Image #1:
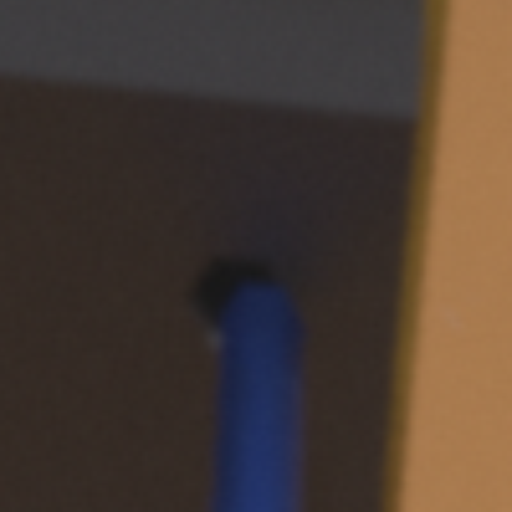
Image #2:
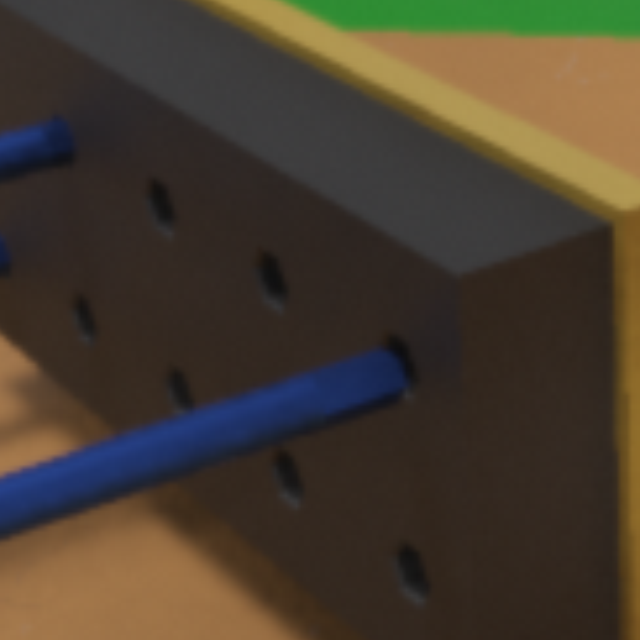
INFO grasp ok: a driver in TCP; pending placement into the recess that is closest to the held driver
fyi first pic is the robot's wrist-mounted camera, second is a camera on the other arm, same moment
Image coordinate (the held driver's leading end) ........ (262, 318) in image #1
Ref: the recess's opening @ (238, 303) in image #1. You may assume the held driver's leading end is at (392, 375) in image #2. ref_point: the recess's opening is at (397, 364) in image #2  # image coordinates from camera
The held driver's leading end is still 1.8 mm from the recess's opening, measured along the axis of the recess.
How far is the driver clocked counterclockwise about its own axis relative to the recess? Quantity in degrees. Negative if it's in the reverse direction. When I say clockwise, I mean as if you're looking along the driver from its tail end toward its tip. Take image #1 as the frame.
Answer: 0
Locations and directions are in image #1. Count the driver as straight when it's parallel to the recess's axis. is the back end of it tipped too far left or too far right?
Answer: right
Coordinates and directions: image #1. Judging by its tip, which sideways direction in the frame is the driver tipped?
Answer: Left
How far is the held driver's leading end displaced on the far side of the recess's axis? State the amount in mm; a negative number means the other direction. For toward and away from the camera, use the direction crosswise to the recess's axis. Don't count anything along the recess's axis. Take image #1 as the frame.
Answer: -0.3
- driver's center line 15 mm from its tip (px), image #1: (259, 442)
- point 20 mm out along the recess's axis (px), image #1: (218, 479)
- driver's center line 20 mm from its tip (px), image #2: (222, 433)
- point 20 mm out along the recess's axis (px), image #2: (225, 425)
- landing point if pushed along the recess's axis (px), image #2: (407, 369)
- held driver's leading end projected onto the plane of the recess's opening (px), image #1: (264, 303)
